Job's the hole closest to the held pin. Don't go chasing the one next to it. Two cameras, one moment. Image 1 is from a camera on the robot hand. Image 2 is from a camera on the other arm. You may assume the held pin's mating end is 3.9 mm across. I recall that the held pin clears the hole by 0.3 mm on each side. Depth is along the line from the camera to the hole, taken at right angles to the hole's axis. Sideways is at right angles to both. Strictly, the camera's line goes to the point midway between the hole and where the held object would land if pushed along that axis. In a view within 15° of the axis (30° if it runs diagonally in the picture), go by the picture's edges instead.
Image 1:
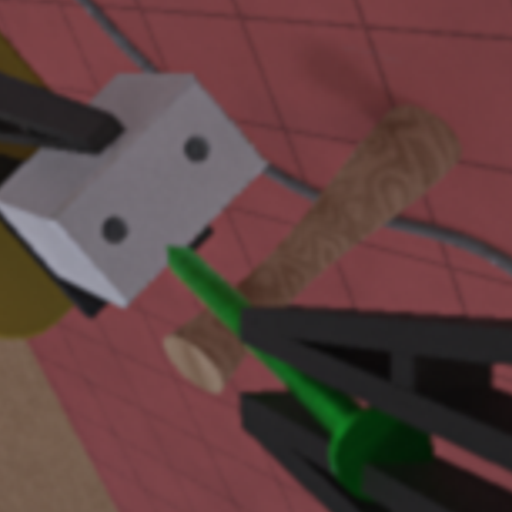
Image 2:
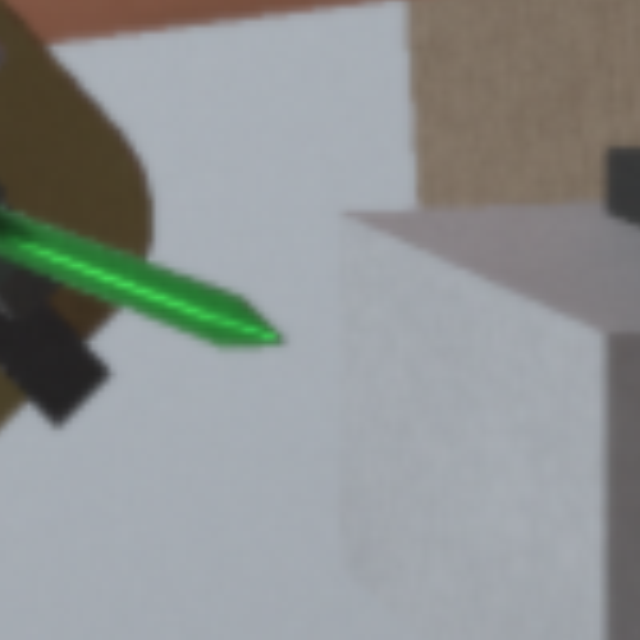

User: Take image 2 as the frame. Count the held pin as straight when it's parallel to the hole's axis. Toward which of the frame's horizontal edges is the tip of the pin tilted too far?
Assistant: Toward the top edge
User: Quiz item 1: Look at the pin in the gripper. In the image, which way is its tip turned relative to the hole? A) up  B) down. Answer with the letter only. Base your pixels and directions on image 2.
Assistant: A
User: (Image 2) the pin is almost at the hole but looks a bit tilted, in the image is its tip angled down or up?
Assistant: its tip is angled up.
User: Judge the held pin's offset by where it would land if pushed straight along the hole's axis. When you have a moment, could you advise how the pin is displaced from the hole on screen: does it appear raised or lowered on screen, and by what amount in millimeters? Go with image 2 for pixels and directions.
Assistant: Lowered, 2.6 mm
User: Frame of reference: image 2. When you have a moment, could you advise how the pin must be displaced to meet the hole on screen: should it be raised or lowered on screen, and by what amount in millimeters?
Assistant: Raised, 2.6 mm
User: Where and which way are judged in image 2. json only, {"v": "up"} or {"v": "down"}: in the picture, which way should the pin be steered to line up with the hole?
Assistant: {"v": "up"}
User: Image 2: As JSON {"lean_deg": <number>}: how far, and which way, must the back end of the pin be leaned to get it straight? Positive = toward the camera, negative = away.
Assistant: {"lean_deg": -10.4}
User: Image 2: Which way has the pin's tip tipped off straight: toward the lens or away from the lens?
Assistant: Away from the lens, by 10.4°.
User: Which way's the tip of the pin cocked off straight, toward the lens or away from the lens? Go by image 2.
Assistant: Away
